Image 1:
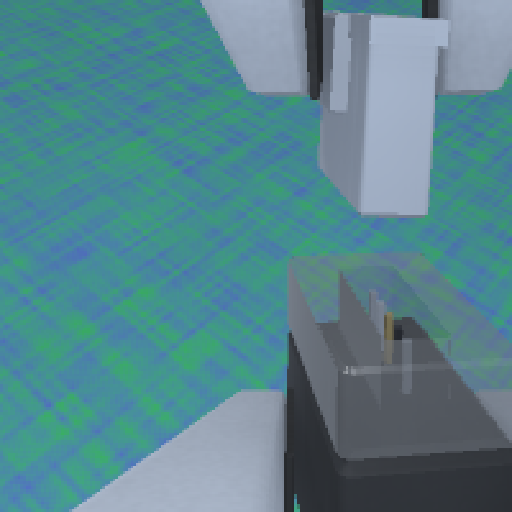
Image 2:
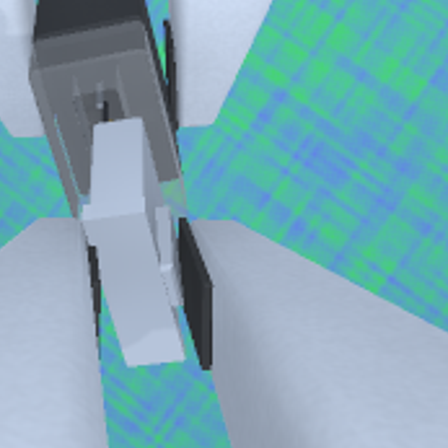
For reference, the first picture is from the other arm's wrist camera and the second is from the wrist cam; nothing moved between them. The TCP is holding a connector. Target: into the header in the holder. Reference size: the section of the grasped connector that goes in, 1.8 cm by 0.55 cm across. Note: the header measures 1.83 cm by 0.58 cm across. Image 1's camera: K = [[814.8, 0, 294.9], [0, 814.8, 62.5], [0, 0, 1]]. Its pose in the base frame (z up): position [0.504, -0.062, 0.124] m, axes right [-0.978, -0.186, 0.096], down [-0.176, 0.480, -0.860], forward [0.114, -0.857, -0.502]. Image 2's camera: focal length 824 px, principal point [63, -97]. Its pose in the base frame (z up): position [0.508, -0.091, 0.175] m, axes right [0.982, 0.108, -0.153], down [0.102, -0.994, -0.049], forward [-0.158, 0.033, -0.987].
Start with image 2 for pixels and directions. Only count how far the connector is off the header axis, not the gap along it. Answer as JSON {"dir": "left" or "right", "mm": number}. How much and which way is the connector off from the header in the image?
{"dir": "right", "mm": 2.6}

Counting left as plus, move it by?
2.6 mm

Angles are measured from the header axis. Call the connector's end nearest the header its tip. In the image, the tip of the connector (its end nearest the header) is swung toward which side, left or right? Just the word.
right

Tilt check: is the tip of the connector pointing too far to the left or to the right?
right

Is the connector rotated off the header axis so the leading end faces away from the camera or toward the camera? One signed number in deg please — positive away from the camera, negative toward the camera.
0

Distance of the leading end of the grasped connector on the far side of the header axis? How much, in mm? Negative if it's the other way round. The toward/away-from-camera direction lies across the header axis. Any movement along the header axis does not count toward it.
-4.6

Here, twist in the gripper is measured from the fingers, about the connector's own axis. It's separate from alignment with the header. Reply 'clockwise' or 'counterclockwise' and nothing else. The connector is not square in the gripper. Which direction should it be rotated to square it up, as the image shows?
clockwise
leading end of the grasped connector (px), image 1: [366, 190]
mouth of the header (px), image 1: [389, 298]
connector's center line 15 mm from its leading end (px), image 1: [377, 17]
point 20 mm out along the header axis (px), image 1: [393, 85]
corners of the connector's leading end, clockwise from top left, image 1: [316, 168], [372, 169], [429, 218], [359, 217]
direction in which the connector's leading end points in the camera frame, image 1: [-0.06, 1.00, 0.07]
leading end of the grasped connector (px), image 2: [134, 182]
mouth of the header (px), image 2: [111, 150]
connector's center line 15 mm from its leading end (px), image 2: [135, 291]
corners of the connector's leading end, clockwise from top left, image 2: [92, 122], [141, 115], [174, 239], [127, 245]
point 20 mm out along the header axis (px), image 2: [115, 274]
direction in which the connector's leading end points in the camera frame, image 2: [0.07, -0.39, 0.92]
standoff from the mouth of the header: 11.3 mm
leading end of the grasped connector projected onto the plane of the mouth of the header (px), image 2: [130, 120]
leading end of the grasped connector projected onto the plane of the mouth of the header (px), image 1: [363, 317]

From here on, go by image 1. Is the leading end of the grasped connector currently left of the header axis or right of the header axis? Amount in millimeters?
left, 2.2 mm

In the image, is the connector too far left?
Yes
